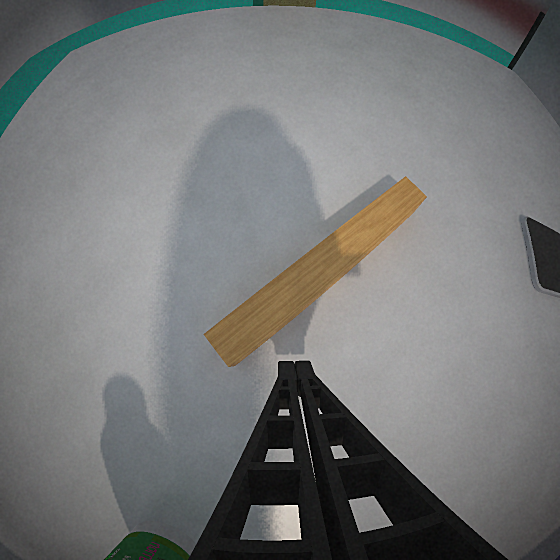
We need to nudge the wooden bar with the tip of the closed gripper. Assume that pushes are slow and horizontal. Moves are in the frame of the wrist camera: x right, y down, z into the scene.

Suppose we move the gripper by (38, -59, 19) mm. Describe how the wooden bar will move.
It slides along with almost no turn.
